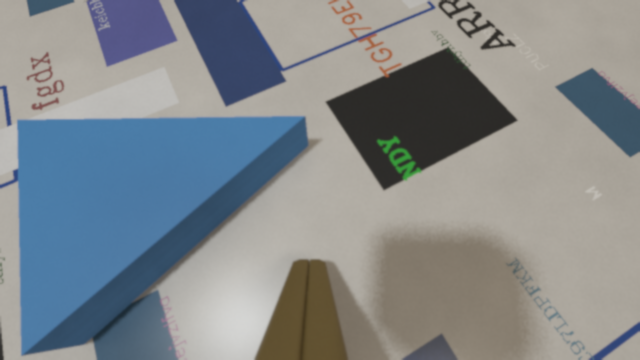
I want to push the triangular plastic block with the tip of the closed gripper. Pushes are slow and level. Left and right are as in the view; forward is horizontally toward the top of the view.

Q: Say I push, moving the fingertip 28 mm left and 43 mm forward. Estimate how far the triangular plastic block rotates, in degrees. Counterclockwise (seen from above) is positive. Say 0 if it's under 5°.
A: 23

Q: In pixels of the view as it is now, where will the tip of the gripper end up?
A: [232, 142]

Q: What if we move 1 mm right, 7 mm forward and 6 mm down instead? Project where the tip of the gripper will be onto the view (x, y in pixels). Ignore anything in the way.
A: [313, 244]

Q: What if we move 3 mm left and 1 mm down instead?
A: [298, 266]
